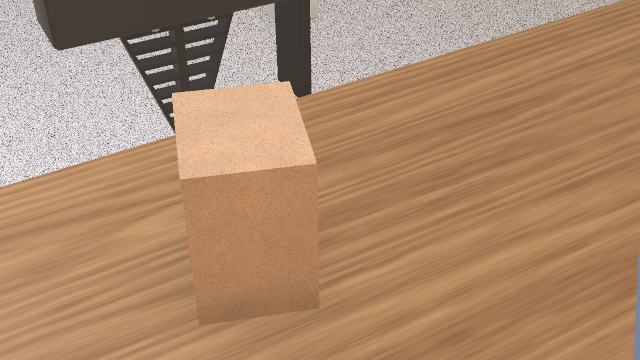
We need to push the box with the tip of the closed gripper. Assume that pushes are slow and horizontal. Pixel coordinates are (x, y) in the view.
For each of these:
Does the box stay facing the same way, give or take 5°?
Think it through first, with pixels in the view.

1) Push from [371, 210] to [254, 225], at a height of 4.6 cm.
Center of mass: [245, 200]
Looking along the push, its line passes 1.9 cm left of the center of mass.
Pushing on the left turns it clockwise.
Answer: No.
